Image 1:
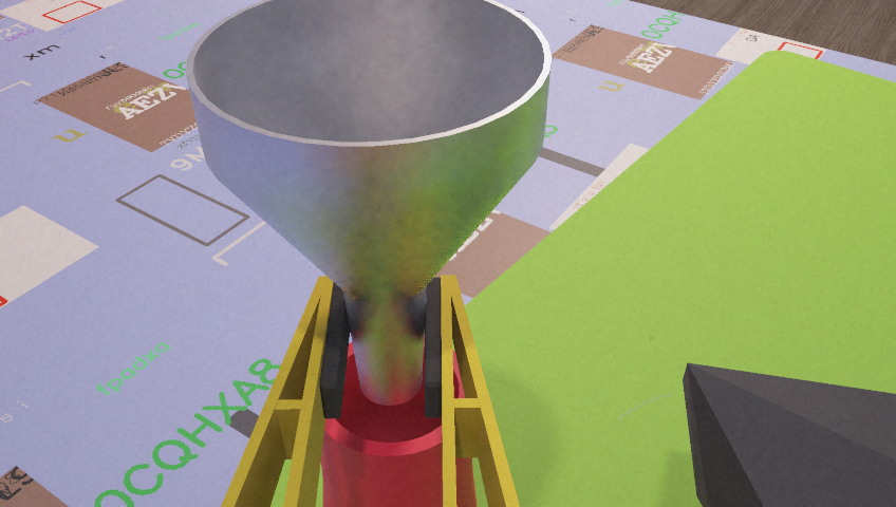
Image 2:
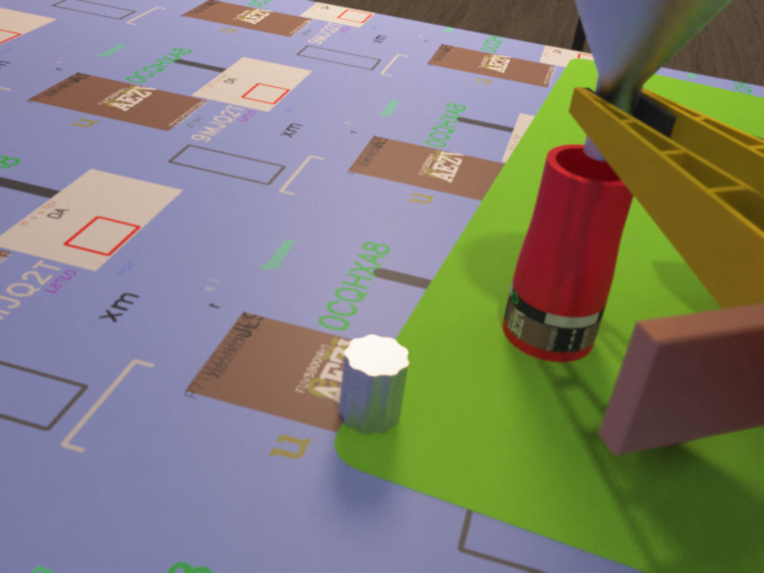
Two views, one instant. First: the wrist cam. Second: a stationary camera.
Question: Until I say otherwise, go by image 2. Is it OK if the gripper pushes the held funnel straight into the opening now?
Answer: Yes. It's lined up and straight, so push it straight in.
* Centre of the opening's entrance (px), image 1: x=393, y=389
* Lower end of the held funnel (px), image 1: x=390, y=381
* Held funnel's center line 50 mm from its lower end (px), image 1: x=374, y=112
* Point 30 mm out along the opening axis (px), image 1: x=385, y=252
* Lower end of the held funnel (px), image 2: x=600, y=153
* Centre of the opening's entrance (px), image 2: x=593, y=164
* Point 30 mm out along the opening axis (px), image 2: x=619, y=65
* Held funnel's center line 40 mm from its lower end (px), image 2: x=638, y=14
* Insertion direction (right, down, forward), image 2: [-0.11, 0.83, 0.55]
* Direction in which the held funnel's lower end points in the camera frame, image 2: [-0.11, 0.83, 0.55]
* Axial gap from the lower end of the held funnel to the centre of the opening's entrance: 4.6 mm
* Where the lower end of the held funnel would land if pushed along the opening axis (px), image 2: x=597, y=167
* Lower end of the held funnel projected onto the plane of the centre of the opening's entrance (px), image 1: x=391, y=400
